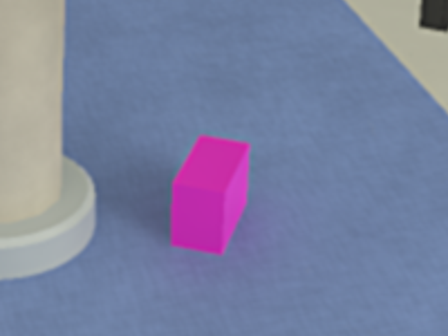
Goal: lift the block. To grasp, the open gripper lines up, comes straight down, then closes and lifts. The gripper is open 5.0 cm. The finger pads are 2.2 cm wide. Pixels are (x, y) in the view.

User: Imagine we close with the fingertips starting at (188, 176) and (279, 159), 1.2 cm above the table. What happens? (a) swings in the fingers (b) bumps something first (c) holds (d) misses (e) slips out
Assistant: b
